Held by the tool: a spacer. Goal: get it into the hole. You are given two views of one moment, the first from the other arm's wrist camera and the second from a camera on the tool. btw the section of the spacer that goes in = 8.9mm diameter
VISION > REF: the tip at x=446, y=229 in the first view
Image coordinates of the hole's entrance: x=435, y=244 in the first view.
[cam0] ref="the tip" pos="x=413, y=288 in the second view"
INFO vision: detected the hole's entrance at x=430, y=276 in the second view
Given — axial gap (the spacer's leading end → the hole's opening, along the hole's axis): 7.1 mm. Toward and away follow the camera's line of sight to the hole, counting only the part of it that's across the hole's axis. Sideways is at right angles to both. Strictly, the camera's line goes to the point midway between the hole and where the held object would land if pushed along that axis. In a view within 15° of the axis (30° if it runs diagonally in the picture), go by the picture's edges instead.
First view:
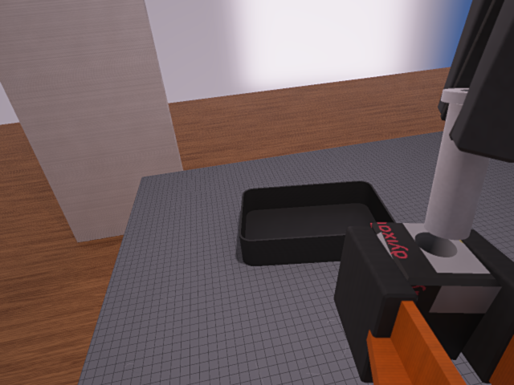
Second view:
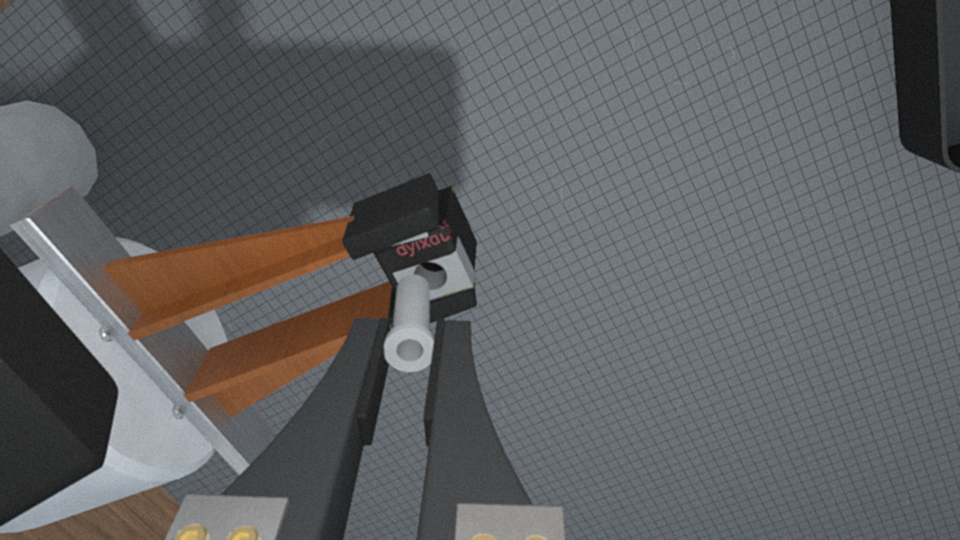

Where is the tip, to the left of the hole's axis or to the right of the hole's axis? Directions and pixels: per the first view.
Right
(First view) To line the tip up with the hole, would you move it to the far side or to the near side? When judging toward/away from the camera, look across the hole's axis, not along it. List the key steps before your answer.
The first view: tip at x=446, y=229, hole at x=435, y=244
The second view: tip at x=413, y=288, hole at x=430, y=276
Let g be the gap along the axis, d the offset away from the first view's camera, and s the offset to the right in the first view
s ≈ 0.8 mm
In the first view it looks 3.9 mm out along the axis: 0.84 g + 0.54 d = 3.9
In the second view it looks -3.9 mm across the axis (right is positive): 1.0 d - 0.09 s = -3.9
Solving: g = 7.1 mm, d = -3.8 mm
=> Far side
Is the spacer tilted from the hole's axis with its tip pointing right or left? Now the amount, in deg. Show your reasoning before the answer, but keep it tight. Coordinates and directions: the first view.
Tip at x=446, y=229
10 mm back along its center line: x=455, y=188
If it were straight, that would be at x=462, y=191
The difference has a component of 7.6 px left
At about 5.53 px/mm, that's 7.6 / 5.53 = 1.4 mm
Its back end leans asin(1.4 / 10) = 8° that way, so its tip points right
=> Right, 8 degrees
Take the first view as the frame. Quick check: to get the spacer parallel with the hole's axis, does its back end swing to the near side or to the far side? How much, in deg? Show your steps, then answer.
If it were straight, the spacer would be seen about 60° from end-on
It's seen about 64° from end-on
Its back end leans 64 - 60 = 4° to the far side, so its tip points to the near side
=> Near side, 4 degrees
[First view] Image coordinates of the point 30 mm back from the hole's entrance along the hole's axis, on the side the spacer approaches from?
x=485, y=126
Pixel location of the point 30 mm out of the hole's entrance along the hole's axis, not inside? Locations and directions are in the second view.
x=417, y=344
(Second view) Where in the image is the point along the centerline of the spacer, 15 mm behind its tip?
x=411, y=316
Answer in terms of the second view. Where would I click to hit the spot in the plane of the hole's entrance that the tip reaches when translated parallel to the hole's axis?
x=416, y=274
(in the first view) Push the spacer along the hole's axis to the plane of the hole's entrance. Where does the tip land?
x=435, y=253
